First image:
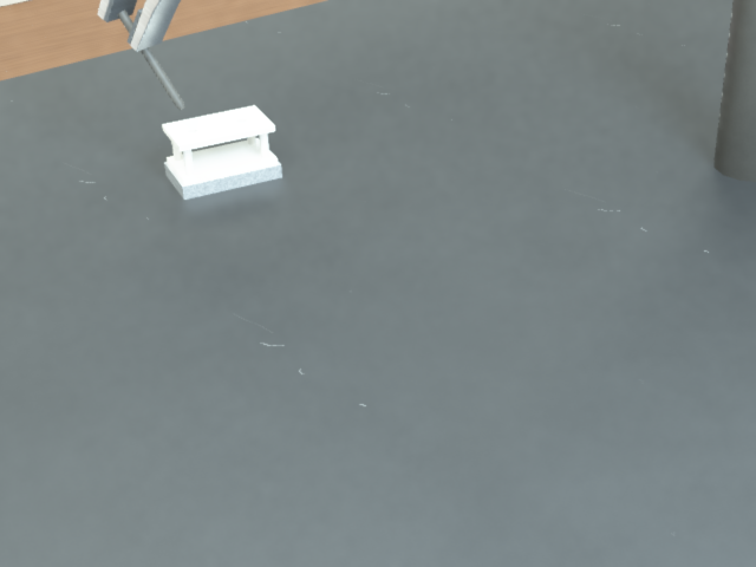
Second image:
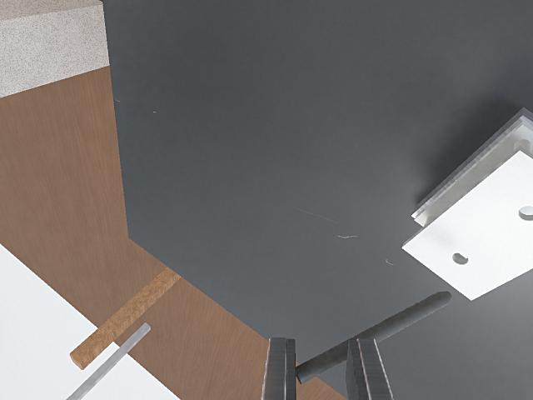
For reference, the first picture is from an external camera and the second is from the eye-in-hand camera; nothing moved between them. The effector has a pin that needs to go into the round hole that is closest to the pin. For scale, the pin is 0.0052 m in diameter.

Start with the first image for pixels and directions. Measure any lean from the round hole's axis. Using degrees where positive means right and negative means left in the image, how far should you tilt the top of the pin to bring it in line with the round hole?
26°

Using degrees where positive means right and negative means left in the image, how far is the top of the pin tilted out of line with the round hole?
-26°

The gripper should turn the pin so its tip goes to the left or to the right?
So the tip goes to the left.

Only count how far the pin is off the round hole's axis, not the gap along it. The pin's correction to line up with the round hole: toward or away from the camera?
Away

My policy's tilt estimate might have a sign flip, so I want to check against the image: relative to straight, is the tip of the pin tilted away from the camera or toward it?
The tip is tilted toward the camera.

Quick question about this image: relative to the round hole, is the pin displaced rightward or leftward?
It's displaced leftward.
